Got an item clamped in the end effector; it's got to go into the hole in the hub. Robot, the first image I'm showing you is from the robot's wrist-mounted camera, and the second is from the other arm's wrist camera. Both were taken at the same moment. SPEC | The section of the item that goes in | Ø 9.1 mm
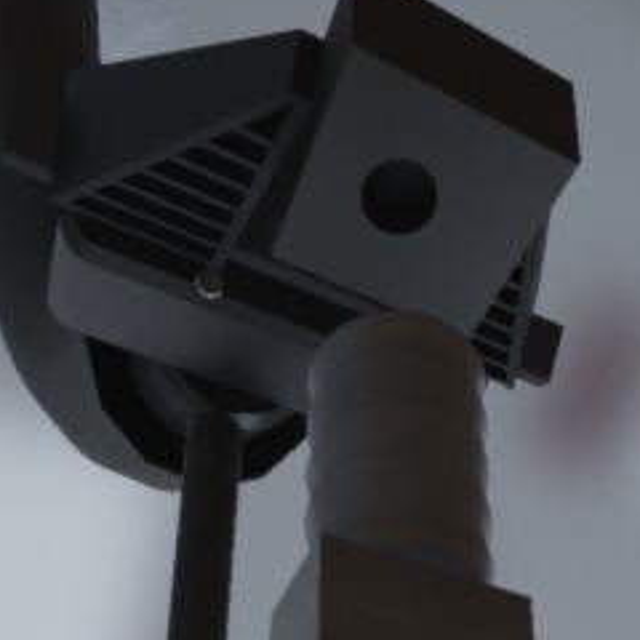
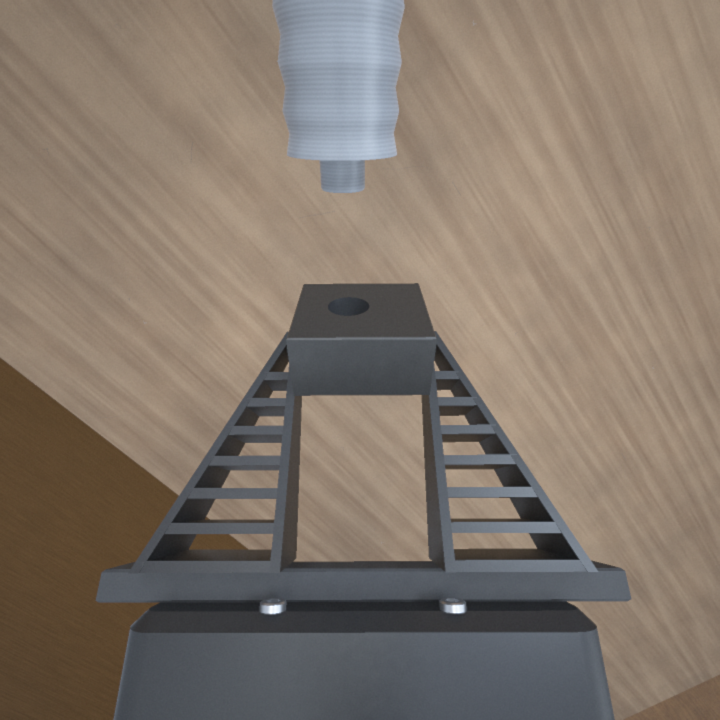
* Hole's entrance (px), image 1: (399, 198)
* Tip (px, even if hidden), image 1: (395, 348)
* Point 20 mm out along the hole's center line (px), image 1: (399, 307)
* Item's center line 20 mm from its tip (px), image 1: (397, 475)
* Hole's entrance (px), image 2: (348, 306)
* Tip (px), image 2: (343, 189)
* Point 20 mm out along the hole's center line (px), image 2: (346, 223)
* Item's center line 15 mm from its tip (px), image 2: (341, 101)
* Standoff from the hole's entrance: 0.027 m
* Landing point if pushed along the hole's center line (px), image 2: (346, 306)
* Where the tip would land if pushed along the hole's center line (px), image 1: (395, 198)
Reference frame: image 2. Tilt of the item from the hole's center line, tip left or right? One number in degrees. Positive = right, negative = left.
0
